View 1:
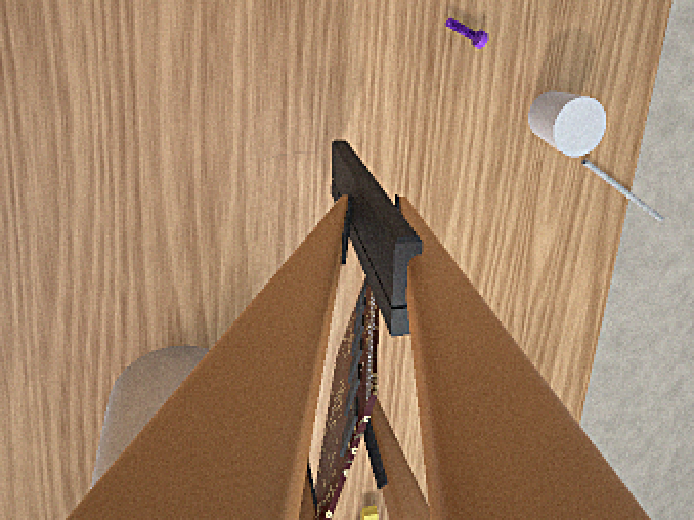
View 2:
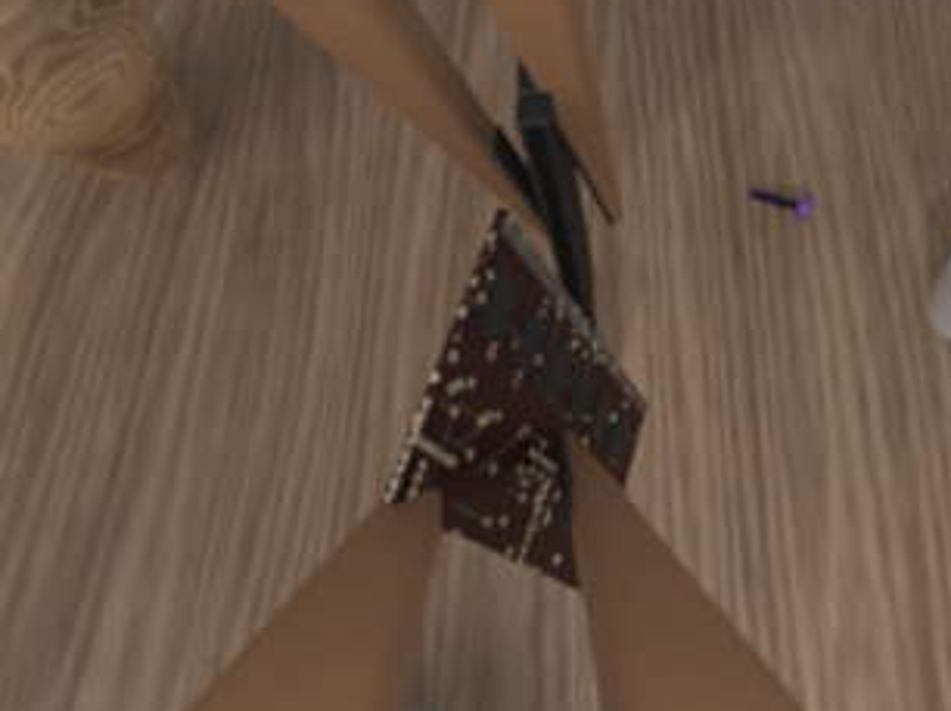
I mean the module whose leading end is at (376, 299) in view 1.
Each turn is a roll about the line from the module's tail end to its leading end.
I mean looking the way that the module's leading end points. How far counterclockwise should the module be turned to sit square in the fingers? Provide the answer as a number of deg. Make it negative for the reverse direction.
-27
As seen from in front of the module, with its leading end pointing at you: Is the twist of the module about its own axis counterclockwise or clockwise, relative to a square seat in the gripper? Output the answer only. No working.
clockwise
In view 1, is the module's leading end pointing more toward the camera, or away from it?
toward
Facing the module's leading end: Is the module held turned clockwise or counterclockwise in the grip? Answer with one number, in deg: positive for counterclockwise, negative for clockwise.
-27
